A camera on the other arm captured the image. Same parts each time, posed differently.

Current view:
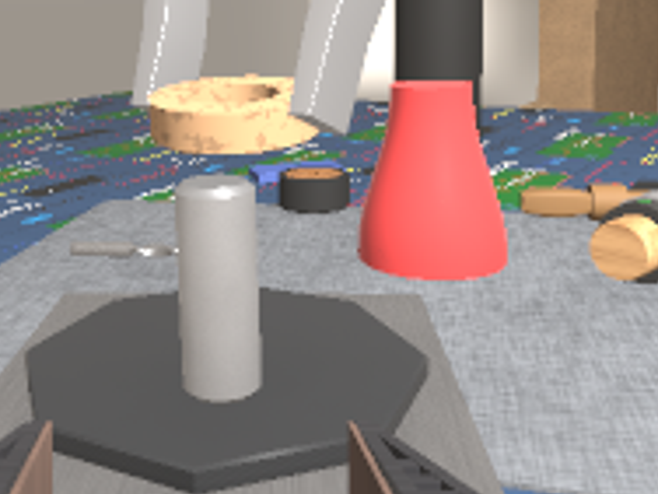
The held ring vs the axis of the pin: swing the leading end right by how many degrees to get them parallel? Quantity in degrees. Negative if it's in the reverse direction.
-1
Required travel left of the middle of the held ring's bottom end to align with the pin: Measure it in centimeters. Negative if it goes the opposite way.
+0.59
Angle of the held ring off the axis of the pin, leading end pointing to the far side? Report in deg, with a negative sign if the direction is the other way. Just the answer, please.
+6
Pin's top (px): (214, 181)
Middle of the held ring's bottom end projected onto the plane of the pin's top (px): (236, 176)
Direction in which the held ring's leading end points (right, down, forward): [0.06, 0.97, 0.25]

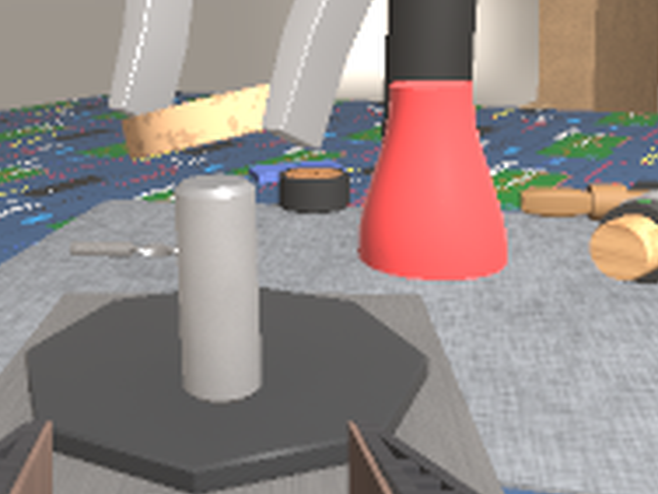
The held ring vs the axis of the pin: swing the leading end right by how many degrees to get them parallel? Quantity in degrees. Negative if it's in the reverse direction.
-11
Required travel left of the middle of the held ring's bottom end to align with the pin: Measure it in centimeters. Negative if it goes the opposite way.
+0.04
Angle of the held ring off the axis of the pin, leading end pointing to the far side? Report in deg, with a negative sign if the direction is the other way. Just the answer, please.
-8
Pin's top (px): (214, 181)
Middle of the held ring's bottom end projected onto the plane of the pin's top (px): (215, 181)
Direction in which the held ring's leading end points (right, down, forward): [0.23, 0.97, 0.00]

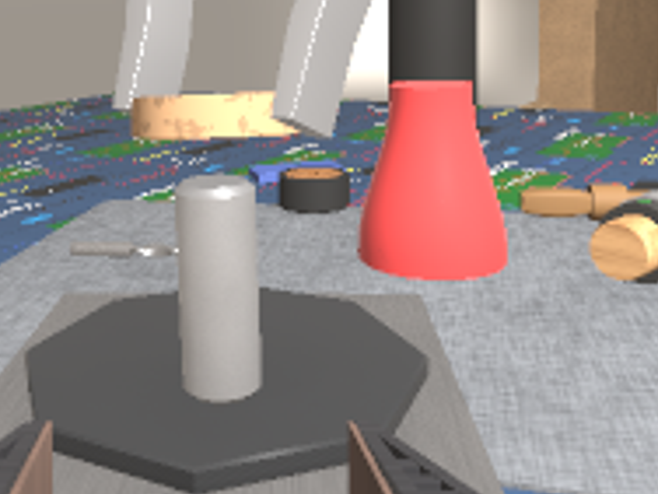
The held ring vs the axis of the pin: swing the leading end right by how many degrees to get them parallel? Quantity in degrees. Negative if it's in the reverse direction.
+1
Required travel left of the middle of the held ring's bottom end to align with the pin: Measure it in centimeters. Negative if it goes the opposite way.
+0.16
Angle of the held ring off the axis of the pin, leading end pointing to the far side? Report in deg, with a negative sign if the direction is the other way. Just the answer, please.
-7
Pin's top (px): (214, 181)
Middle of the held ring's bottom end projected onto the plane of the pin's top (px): (220, 181)
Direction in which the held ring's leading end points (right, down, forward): [0.03, 1.00, 0.02]

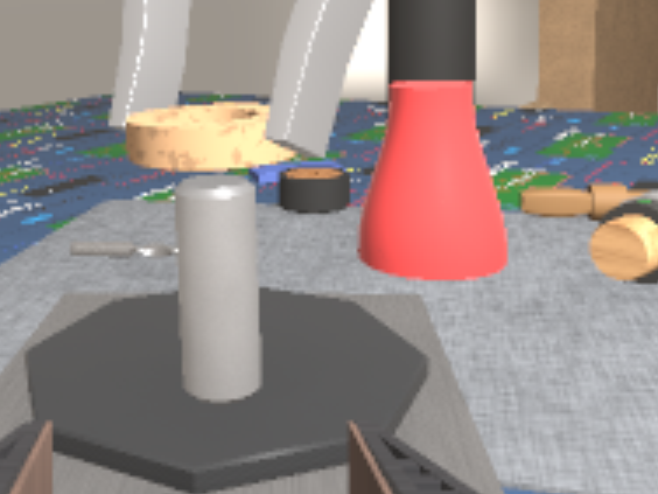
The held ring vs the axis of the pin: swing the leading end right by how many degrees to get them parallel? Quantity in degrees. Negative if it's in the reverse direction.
0
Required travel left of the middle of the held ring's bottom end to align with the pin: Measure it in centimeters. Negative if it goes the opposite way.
0.00
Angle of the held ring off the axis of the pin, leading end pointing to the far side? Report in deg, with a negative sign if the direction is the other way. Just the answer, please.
0
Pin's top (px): (214, 181)
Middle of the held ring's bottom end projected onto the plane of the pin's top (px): (214, 181)
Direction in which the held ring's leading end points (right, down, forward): [0.04, 0.99, 0.15]

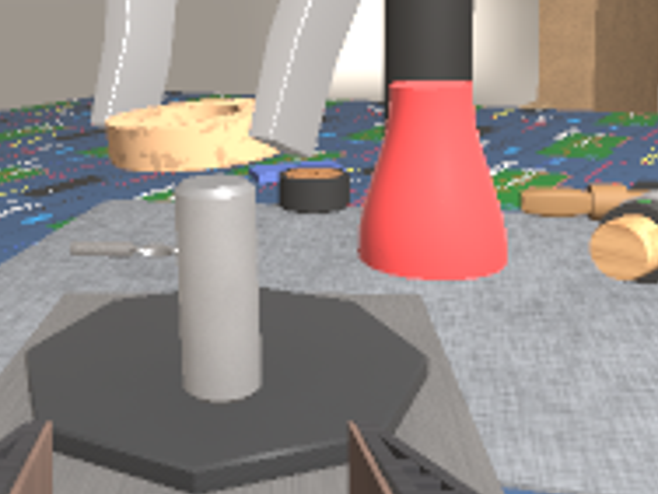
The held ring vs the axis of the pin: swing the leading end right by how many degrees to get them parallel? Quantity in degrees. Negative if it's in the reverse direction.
-3
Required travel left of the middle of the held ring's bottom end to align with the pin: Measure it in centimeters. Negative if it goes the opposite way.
-0.37
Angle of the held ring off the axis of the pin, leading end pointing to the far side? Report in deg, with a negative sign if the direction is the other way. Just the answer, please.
0
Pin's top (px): (214, 181)
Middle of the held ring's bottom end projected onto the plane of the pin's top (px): (199, 187)
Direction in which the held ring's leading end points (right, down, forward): [0.09, 0.98, 0.15]
